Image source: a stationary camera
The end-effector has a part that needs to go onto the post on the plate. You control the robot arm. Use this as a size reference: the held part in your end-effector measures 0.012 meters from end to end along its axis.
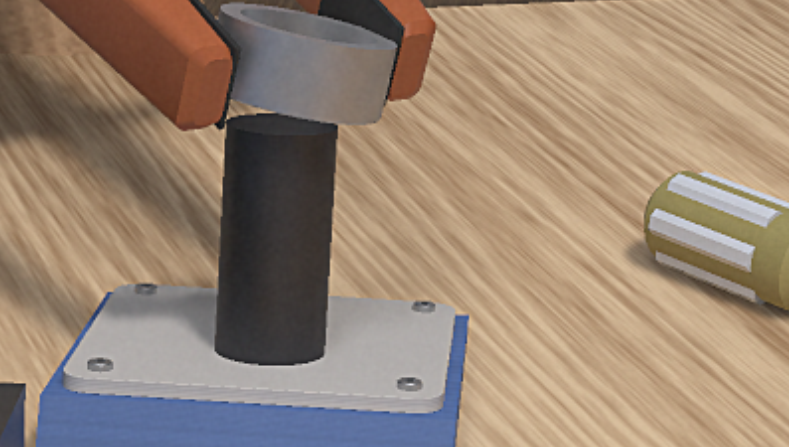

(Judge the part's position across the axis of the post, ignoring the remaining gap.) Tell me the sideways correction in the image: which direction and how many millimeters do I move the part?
Left, 1.4 mm

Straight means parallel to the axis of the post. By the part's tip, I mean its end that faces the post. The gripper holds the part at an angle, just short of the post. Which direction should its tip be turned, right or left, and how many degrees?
Right, 9 degrees
